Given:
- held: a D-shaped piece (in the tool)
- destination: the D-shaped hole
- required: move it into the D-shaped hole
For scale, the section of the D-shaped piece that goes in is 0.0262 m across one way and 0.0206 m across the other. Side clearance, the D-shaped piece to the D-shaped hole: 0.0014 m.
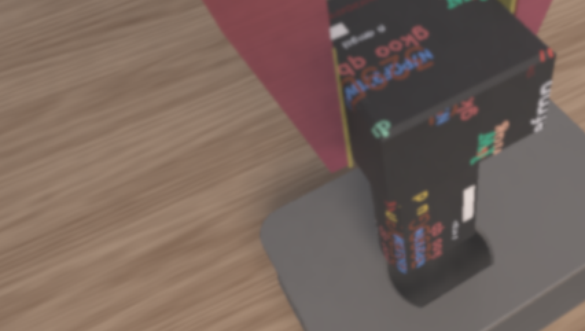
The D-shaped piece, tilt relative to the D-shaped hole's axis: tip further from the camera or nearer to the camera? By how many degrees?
1.4 degrees further
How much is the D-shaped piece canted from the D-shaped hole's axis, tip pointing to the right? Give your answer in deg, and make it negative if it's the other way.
-1.2
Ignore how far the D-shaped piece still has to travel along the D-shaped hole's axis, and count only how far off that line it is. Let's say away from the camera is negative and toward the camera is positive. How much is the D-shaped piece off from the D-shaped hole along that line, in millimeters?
-3.0 mm
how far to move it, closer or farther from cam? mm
closer, 3.0 mm
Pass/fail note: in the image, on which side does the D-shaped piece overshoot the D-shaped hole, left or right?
Left
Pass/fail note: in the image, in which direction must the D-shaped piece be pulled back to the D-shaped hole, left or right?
Right
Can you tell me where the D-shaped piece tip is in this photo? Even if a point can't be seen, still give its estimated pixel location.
(426, 234)
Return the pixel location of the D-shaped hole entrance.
(438, 258)
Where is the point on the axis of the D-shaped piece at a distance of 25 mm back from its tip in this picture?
(424, 182)
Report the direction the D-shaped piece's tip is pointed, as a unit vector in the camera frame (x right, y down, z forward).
[0.03, 0.65, 0.76]
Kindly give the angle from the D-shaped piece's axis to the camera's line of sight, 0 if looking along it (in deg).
29.7
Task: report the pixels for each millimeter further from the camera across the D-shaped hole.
3.2
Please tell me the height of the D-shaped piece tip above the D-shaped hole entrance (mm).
8.2
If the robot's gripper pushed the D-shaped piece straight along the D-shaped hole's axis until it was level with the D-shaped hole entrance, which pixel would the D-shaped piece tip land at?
(427, 249)
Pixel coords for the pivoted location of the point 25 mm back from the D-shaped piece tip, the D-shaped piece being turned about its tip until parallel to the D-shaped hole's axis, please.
(421, 180)
